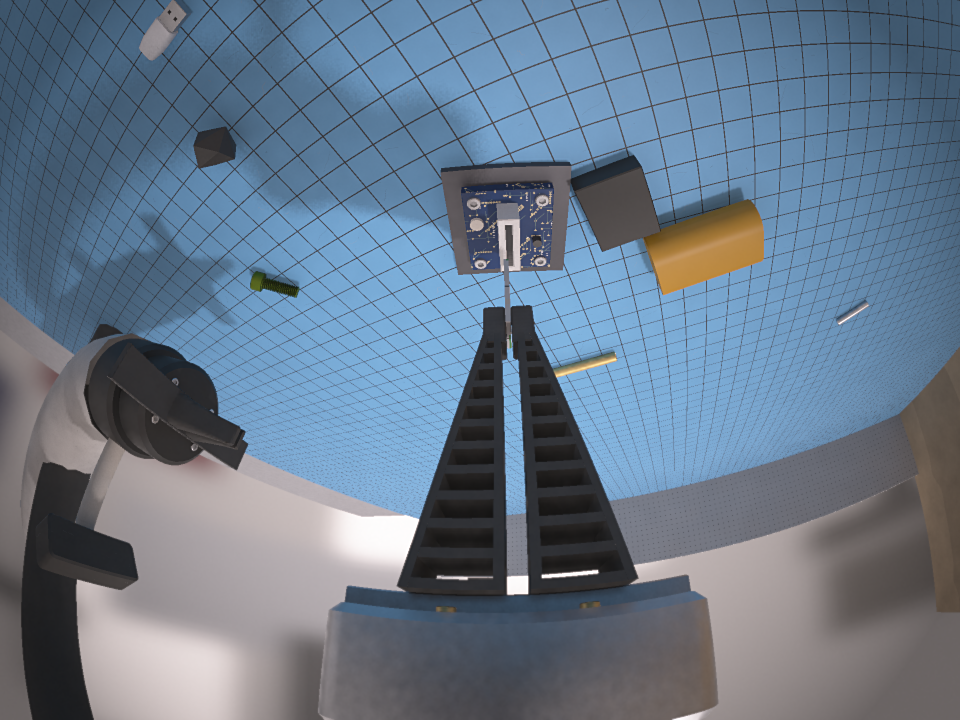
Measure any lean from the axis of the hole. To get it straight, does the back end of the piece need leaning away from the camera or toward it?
Toward the camera

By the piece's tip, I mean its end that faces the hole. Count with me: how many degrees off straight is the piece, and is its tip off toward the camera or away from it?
10 degrees, toward the camera.

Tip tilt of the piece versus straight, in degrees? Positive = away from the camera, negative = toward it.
-10°

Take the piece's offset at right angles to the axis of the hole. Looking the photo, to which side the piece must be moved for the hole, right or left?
Right

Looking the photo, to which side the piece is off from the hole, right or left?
Left

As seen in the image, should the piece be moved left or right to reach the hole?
Right

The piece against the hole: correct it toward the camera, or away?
toward the camera

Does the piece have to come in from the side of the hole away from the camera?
Yes

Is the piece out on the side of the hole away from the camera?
Yes
